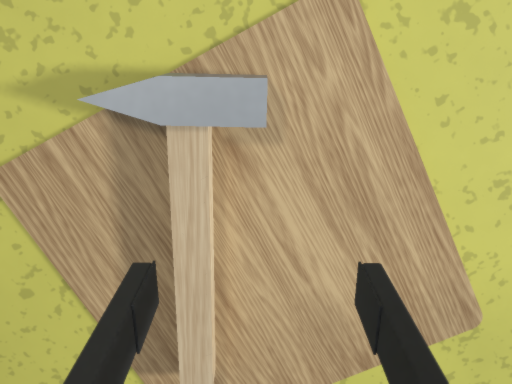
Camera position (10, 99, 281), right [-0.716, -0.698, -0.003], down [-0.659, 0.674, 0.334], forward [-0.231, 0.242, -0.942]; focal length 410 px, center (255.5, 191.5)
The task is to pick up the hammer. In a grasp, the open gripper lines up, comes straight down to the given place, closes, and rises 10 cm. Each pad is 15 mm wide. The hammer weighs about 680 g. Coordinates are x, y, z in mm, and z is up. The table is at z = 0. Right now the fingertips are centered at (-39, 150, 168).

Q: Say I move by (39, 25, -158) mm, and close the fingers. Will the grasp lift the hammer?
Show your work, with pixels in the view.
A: Open fingertips: (142, 142) and (236, 142)
Their height above the table: 9 mm
Way in: clear.
The fingers overlap it by 13 mm from their tips.
Width at the pads: 26 mm
Once gripped, the pads press on it head-on.
Weight: about 680 g
Center of mass: (194, 120), 16 mm horizontally from the middle of where it's gripped
The pads can hold that.
Answer: Yes

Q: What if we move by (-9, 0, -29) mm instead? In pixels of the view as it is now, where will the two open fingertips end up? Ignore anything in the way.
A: (192, 255) and (354, 255)

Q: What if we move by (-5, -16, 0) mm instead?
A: (203, 260) and (406, 261)
